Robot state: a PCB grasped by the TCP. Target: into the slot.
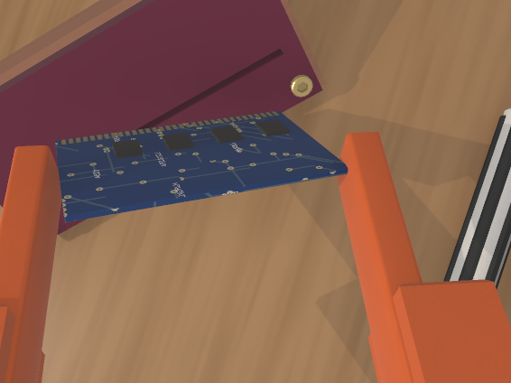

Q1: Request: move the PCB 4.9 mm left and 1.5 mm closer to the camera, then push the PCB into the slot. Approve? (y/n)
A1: No. That move goes the wrong way. Swing the PCB's rear end 10° left and 5° farther from the camera, pivoting on its leading end. Turn it 28° counterclockwise, as seen from its rear end. Shift the PCB 4.9 mm right and 1.5 mm closer to the camera. Then guide it straight in.
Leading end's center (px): (172, 127)
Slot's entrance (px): (185, 105)
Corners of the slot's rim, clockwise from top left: (92, 153), (278, 48), (281, 54), (96, 159)
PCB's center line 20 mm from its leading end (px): (189, 152)
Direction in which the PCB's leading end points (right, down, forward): [-0.30, -0.41, 0.86]
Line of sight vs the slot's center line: 25°
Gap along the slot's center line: 10.2 mm
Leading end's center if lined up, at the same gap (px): (188, 119)
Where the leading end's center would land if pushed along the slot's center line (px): (170, 112)
